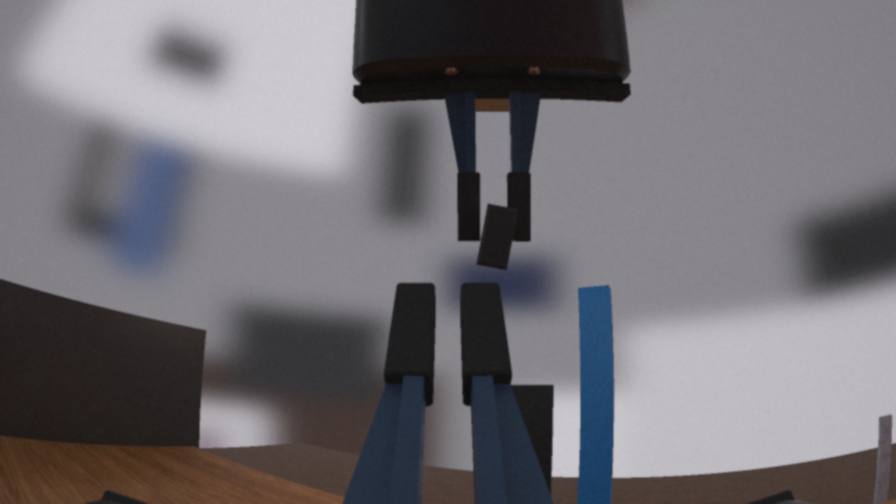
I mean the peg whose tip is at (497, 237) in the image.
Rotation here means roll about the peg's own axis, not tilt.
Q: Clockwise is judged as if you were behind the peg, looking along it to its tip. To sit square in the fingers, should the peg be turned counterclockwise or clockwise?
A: Clockwise
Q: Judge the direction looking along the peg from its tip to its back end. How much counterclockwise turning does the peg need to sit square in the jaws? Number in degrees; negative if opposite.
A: +11
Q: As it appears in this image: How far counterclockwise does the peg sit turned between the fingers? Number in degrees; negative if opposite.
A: -11
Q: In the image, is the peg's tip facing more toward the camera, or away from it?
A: Toward
